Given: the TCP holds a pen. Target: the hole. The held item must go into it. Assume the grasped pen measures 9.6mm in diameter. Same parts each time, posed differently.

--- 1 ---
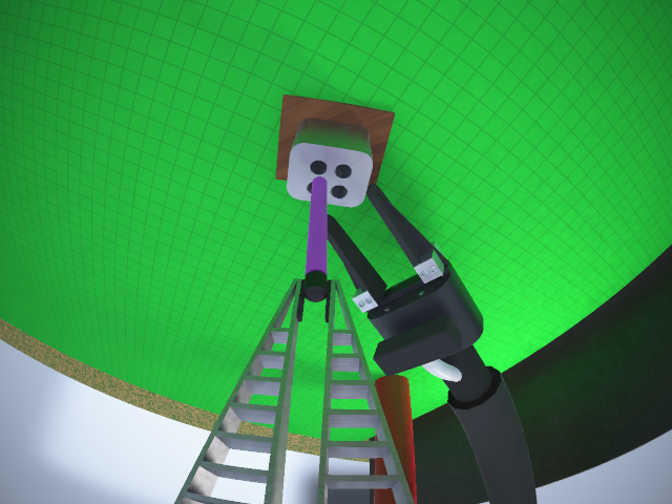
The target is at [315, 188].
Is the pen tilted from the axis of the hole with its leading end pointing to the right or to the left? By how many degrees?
2° left
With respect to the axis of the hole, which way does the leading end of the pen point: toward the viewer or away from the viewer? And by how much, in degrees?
5° away
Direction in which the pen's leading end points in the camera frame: [-0.02, -0.62, 0.78]

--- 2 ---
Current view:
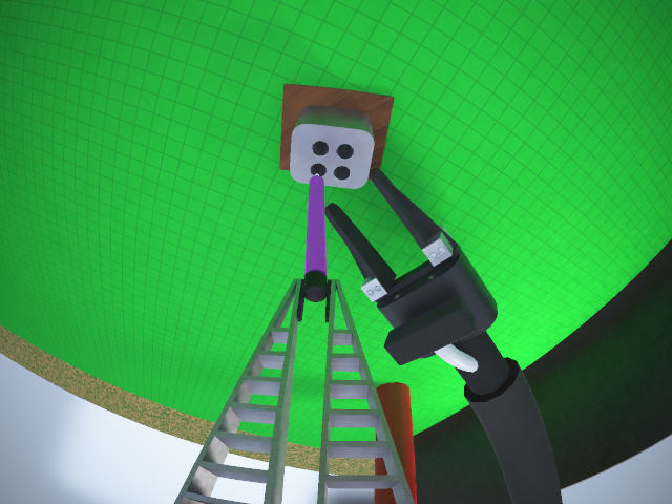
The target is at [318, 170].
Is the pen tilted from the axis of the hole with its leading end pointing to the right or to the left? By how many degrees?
4° left
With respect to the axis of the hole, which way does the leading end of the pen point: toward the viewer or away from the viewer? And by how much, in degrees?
2° away
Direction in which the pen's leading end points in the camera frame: [-0.04, -0.63, 0.77]

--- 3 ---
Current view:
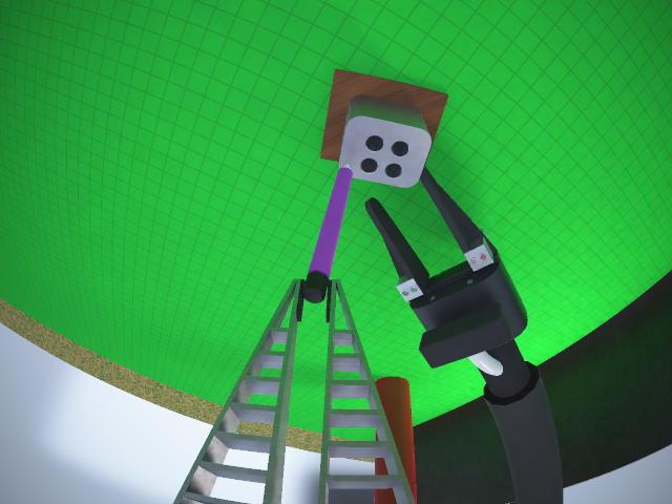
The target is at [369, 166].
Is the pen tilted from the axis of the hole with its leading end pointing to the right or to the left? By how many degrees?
5° right
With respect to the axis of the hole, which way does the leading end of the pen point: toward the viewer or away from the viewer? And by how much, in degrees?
0°
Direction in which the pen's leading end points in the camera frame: [0.15, -0.68, 0.72]

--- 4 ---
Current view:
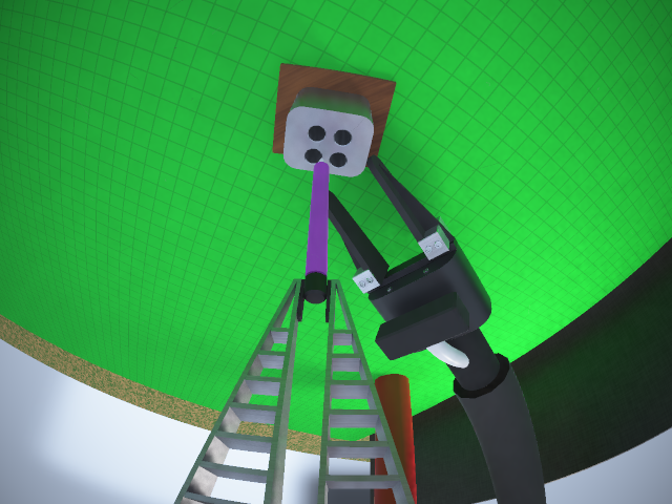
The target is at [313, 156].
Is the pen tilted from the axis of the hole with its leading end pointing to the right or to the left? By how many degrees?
3° left
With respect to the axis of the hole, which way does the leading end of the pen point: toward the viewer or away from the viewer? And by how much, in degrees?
2° toward
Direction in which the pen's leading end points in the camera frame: [-0.01, -0.72, 0.70]

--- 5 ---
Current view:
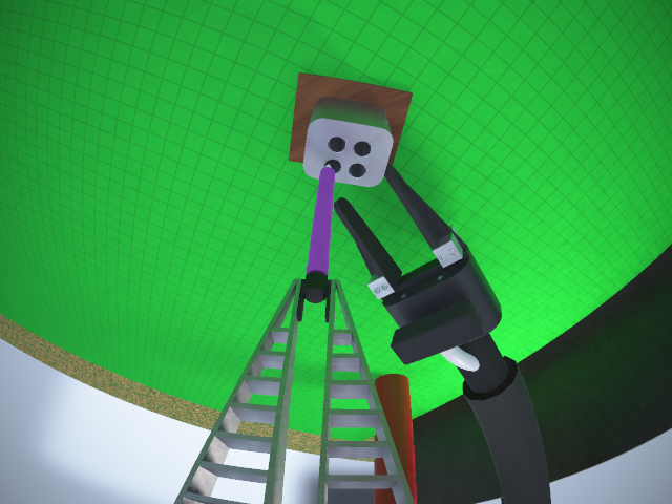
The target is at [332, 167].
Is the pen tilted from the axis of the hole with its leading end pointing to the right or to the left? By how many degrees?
0°
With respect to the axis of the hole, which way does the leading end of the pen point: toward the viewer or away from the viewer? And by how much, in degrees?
0°
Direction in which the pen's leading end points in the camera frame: [0.04, -0.68, 0.73]

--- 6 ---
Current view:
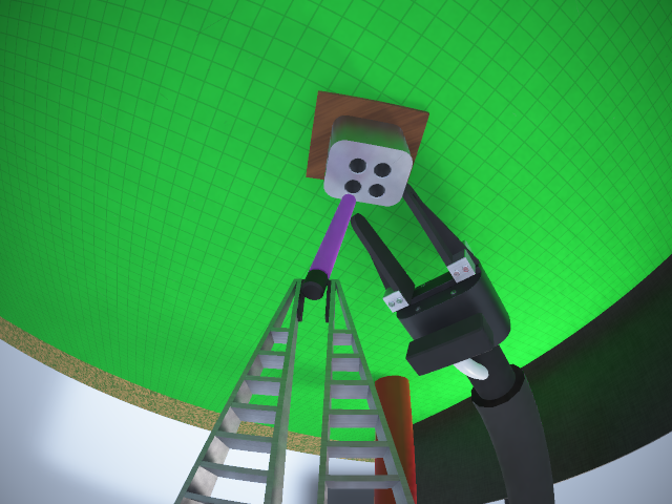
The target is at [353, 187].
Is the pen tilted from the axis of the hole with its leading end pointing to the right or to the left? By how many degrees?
8° right
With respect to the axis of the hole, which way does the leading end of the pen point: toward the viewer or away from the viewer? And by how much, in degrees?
13° away
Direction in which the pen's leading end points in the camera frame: [0.18, -0.50, 0.84]

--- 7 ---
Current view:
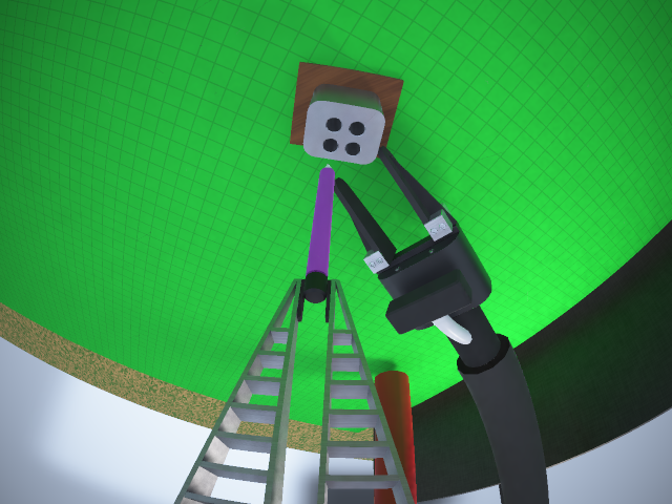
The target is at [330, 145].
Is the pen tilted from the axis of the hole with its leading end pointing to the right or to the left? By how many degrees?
0°
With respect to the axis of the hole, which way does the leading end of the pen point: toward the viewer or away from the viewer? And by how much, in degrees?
0°
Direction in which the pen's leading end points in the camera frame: [0.03, -0.68, 0.73]

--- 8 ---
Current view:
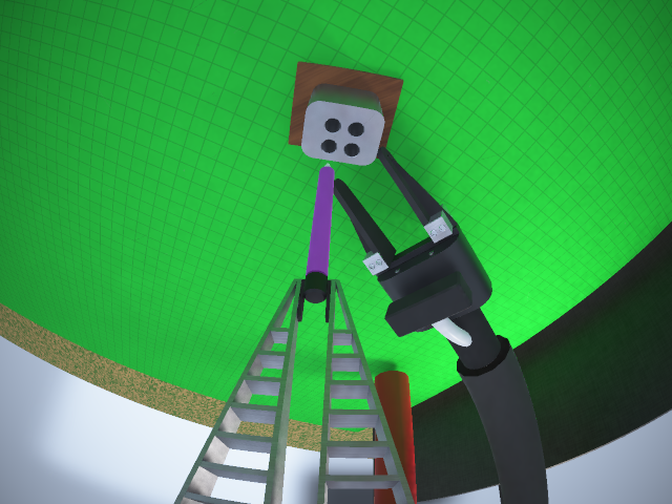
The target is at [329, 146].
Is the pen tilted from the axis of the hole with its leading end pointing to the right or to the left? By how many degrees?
0°
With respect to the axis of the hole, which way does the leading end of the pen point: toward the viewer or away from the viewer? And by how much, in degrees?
0°
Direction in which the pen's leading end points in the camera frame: [0.03, -0.69, 0.72]
